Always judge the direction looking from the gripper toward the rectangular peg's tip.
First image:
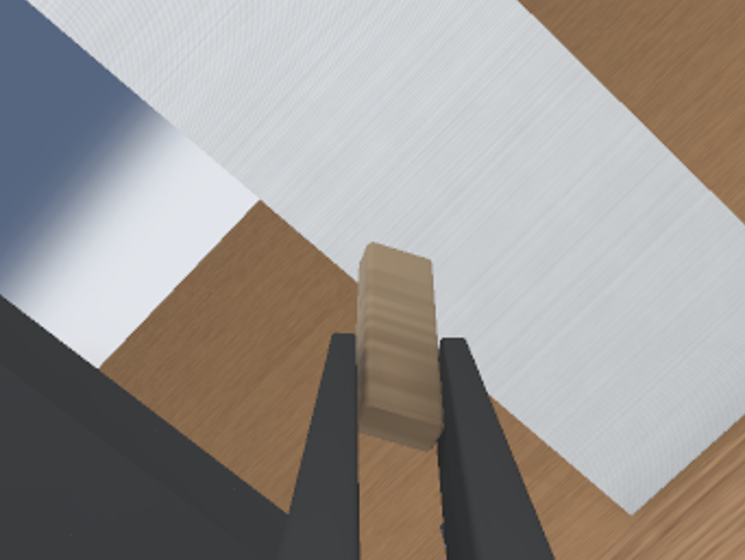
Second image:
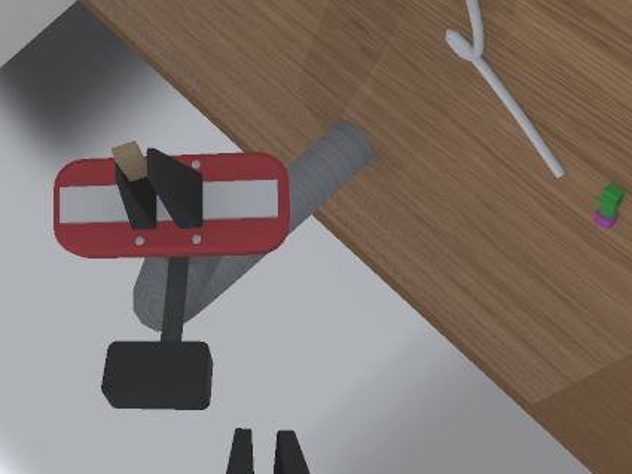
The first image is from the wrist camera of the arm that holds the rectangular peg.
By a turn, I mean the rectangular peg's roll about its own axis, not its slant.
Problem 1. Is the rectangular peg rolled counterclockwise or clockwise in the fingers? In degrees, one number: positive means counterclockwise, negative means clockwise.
-16

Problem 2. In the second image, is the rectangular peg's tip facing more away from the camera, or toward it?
Toward

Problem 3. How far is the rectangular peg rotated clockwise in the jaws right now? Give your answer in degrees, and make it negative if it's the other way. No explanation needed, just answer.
16
